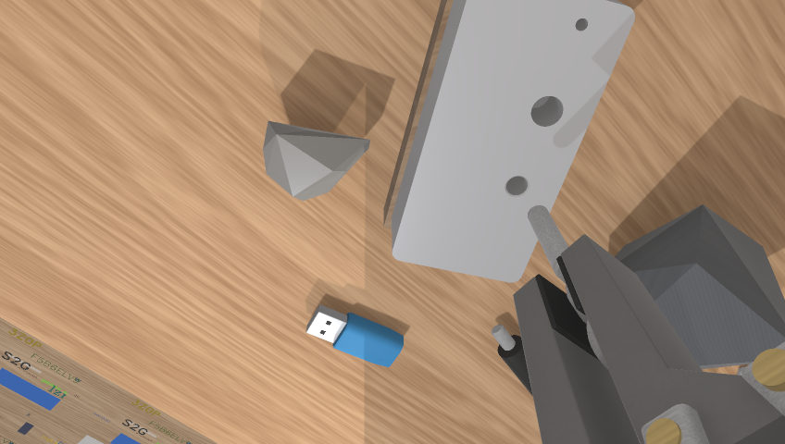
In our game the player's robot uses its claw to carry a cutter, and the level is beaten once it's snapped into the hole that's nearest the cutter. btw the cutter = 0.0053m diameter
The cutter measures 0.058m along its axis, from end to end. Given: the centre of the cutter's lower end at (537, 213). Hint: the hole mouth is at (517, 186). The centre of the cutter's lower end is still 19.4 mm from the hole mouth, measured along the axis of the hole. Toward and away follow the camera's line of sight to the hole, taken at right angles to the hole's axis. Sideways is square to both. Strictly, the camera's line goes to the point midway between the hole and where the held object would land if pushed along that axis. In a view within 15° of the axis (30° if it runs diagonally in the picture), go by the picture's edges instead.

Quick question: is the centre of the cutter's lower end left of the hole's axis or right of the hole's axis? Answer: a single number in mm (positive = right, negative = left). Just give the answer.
+2.0
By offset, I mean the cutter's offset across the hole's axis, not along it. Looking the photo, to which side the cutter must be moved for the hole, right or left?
Left
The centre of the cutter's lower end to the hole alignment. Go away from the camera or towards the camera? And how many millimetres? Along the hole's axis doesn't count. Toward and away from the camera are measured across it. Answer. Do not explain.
1.6 mm away
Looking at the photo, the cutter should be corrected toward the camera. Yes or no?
No
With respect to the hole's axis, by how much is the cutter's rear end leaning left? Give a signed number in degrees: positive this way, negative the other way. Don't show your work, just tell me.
-2
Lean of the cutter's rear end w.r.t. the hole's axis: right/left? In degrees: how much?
2° right
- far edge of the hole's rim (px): (520, 194)
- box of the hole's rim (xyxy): [506, 177, 527, 195]
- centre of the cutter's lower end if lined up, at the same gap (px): (531, 221)
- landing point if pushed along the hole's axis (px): (521, 179)
